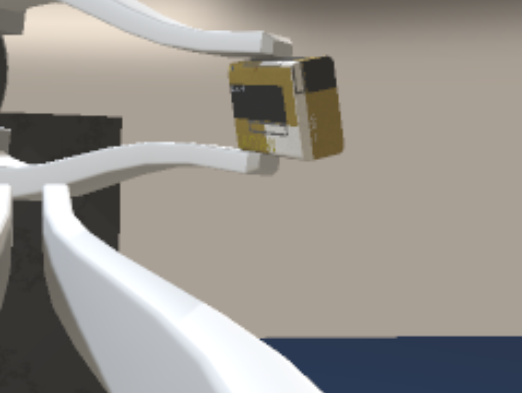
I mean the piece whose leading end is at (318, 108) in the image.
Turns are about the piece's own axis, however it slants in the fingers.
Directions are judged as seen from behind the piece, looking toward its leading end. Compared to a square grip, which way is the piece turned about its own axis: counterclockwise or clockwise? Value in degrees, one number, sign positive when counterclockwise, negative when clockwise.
-17
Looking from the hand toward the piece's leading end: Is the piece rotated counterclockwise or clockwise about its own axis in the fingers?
clockwise
